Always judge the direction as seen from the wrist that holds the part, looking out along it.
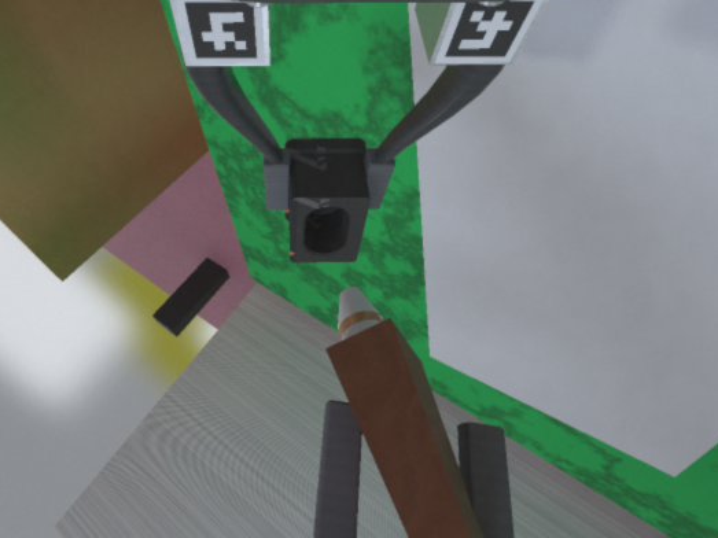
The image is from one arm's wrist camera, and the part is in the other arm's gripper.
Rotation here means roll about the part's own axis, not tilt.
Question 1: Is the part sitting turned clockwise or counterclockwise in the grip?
counterclockwise

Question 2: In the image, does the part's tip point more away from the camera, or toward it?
away
